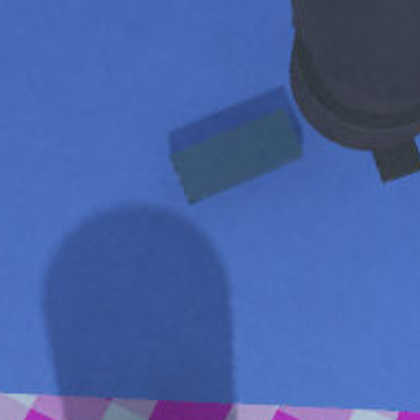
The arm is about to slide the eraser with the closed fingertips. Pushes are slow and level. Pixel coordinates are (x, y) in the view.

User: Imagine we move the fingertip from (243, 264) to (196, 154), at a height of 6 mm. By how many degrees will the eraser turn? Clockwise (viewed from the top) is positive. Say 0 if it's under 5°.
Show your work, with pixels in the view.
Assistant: In the view, it goes mostly up.
The center of mass is at (236, 156).
The push's line passes left of the center of mass.
Pushing up, left of the center of mass, turns it clockwise.
Answer: 38
